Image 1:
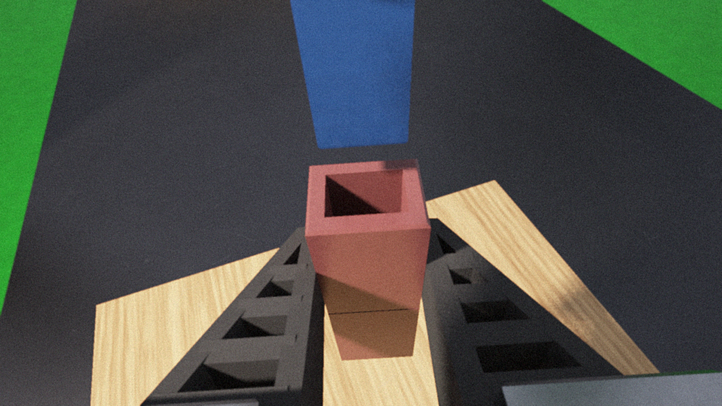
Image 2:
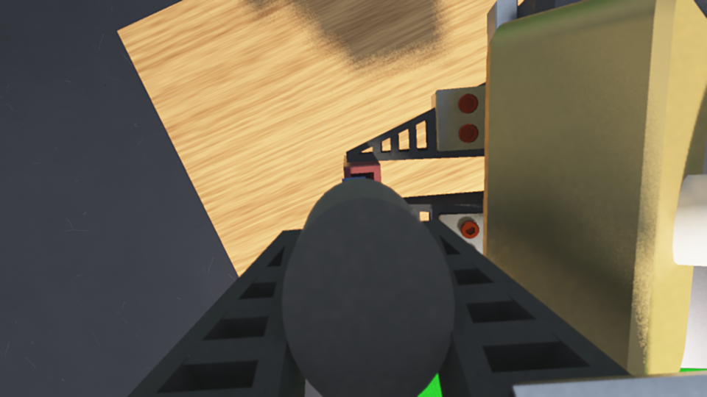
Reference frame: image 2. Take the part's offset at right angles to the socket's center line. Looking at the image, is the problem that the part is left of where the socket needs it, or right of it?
It's left of it.
